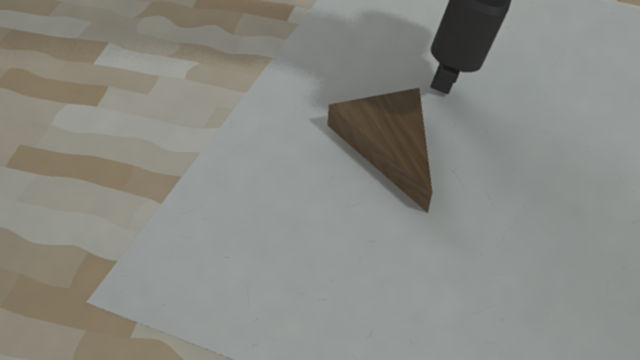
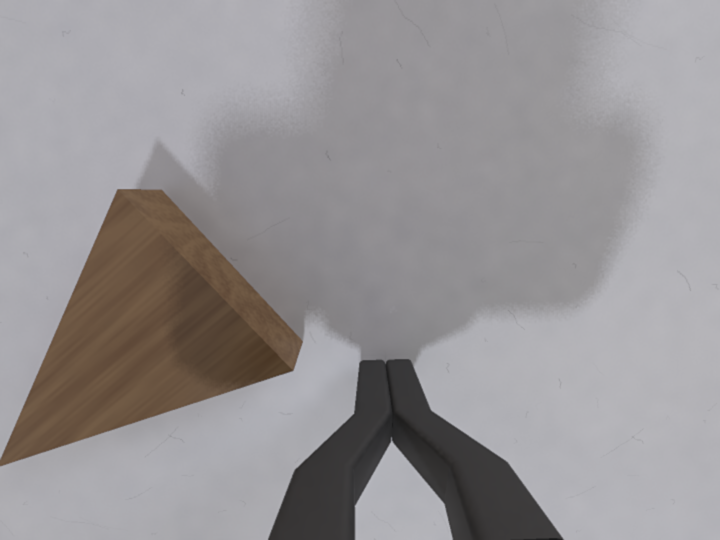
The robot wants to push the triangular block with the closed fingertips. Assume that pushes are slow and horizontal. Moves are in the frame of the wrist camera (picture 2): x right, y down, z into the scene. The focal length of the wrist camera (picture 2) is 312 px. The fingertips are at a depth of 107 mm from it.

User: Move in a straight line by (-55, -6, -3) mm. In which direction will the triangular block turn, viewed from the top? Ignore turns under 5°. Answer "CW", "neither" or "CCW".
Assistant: CCW

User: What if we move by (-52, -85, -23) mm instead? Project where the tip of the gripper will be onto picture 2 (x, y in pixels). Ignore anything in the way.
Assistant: (200, 88)
